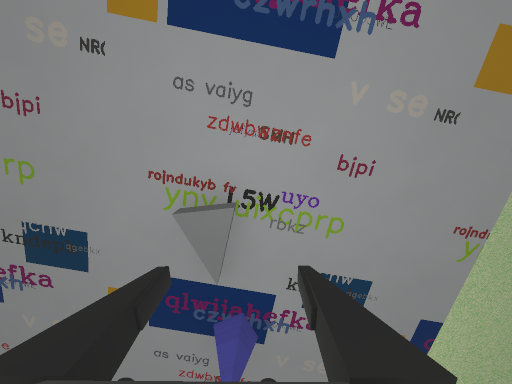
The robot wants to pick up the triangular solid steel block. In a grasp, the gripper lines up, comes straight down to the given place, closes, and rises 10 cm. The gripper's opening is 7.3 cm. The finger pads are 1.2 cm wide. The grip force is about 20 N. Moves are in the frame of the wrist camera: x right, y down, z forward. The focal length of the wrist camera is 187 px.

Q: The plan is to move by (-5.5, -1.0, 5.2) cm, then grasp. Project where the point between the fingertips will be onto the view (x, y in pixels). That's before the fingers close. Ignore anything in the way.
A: (176, 236)

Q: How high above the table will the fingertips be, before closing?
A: 0.8 cm

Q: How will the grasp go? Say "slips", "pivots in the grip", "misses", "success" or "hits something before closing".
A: hits something before closing
